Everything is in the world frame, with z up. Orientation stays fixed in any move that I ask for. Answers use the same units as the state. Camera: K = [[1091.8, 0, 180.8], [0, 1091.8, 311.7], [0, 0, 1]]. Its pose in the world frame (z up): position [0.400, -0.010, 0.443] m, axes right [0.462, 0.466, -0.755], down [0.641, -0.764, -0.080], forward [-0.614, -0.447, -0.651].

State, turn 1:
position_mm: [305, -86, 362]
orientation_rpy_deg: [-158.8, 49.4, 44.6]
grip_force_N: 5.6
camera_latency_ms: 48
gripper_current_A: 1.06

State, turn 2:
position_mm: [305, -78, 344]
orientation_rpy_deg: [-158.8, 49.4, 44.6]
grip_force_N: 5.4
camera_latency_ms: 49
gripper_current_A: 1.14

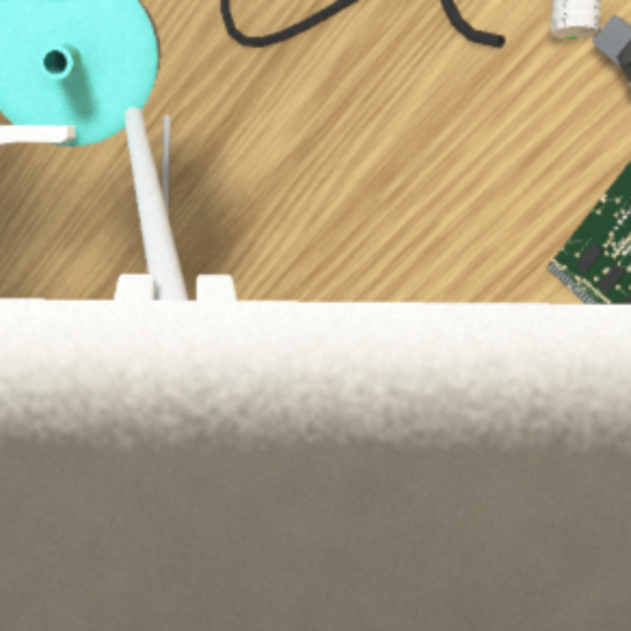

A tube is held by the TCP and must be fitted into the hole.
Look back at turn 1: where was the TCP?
[305, -86, 362]
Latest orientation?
[-158.8, 49.4, 44.6]
